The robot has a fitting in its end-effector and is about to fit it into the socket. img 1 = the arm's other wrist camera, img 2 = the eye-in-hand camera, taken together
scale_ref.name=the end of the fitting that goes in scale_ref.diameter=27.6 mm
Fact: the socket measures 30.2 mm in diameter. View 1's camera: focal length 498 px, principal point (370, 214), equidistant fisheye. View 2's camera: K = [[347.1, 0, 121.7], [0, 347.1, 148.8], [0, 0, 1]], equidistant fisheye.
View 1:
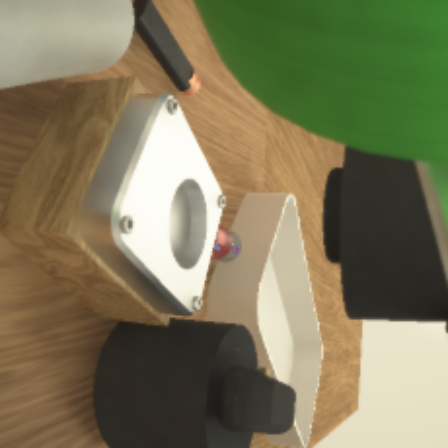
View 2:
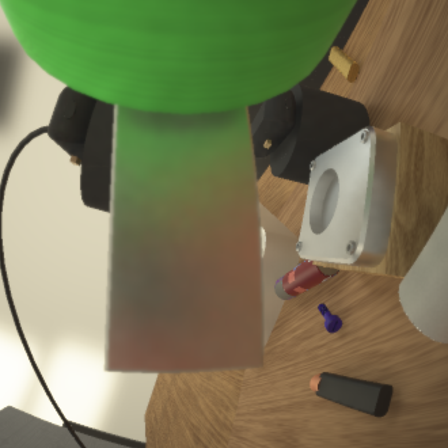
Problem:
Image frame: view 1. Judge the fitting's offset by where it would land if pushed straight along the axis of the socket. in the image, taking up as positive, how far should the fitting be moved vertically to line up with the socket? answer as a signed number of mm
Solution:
-3.9 mm

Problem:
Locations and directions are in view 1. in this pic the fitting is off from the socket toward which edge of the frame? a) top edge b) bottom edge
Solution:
a

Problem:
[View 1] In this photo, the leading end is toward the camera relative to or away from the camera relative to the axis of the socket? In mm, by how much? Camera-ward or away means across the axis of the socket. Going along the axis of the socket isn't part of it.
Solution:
Toward, 10.2 mm

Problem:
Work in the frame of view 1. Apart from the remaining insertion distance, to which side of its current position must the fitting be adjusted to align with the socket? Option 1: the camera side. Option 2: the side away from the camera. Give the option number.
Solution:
2

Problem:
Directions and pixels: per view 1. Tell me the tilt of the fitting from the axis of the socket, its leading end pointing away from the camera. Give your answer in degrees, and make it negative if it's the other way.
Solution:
0
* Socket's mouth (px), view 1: (189, 223)
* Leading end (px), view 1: (330, 215)
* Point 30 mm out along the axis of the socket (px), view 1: (276, 227)
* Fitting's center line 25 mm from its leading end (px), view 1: (419, 217)
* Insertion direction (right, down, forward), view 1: [-1.00, -0.03, 0.09]
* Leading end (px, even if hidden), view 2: (226, 167)
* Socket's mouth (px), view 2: (323, 201)
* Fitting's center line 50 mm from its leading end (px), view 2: (107, 139)
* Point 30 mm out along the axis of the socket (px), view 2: (263, 186)
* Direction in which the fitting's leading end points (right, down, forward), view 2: [0.96, 0.23, -0.18]
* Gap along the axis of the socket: 48.9 mm
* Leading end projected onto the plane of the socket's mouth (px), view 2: (334, 194)
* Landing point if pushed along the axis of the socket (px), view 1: (175, 211)

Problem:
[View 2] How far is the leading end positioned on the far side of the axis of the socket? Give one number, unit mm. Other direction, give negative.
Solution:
-10.1

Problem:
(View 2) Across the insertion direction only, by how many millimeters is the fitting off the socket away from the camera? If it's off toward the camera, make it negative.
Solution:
-10.1 mm
